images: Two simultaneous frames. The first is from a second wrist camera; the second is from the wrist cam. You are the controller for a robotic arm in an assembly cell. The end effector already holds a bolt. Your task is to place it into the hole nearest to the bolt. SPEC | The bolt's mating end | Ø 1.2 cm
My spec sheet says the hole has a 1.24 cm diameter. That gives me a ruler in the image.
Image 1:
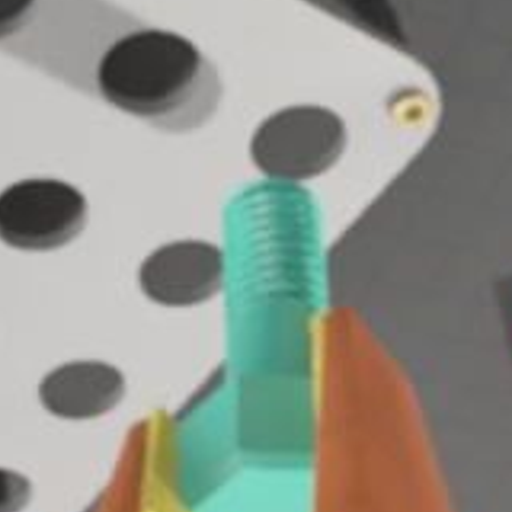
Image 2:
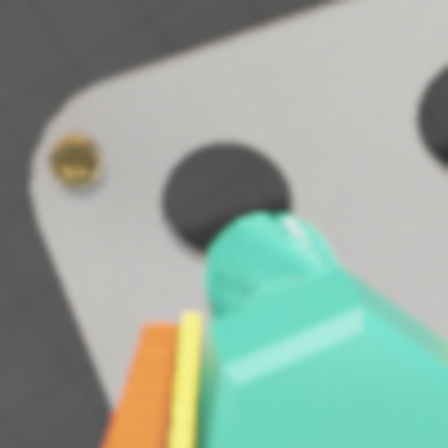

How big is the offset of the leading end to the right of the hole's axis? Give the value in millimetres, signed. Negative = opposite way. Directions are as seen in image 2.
4.9

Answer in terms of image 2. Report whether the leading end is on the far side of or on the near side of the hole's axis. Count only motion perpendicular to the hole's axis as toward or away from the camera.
Far side

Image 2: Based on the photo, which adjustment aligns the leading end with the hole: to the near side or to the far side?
Near side

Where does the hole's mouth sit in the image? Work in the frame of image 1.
x=298, y=143

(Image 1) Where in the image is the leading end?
x=272, y=209

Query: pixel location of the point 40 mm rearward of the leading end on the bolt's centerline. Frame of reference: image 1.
x=283, y=499

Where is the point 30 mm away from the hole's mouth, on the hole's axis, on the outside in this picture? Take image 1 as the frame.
x=349, y=315

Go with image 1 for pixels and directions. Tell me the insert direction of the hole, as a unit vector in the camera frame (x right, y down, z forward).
[-0.17, -0.68, 0.71]

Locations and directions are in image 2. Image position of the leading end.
x=268, y=275

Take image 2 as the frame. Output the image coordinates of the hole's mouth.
x=226, y=205

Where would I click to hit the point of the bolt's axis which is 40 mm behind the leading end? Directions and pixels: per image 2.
x=339, y=446

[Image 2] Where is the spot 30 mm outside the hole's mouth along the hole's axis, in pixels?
x=202, y=309

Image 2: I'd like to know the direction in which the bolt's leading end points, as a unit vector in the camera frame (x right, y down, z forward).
[-0.15, -0.26, 0.95]

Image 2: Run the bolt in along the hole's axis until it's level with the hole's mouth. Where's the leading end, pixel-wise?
x=274, y=238

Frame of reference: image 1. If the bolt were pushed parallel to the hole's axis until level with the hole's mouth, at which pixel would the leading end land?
x=256, y=147

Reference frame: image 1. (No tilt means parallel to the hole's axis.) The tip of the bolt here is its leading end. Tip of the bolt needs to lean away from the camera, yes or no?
Yes

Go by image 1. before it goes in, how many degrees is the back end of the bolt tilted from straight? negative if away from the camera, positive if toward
-3.5°
